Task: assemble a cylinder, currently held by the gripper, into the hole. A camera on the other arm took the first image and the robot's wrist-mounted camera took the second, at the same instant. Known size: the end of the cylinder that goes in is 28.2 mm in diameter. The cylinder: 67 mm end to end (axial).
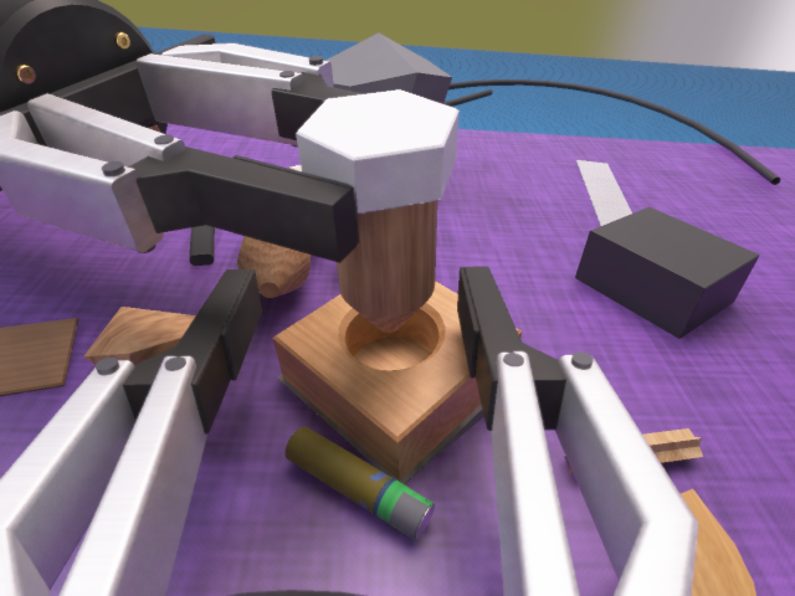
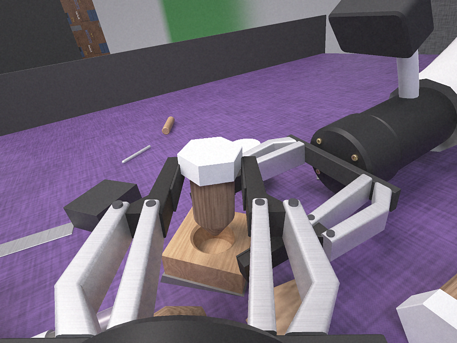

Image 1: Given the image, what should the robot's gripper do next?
It's lined up and straight, so slide it straight in.
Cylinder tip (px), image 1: (389,324)
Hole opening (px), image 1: (391,330)
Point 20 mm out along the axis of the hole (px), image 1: (389,282)
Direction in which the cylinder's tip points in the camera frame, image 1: [0.03, 0.74, 0.67]
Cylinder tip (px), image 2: (215,232)
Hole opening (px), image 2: (213,235)
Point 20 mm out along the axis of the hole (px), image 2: (212,214)
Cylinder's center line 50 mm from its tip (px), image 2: (211,173)
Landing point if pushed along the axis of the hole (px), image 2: (215,235)
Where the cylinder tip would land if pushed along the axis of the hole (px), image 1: (389,331)
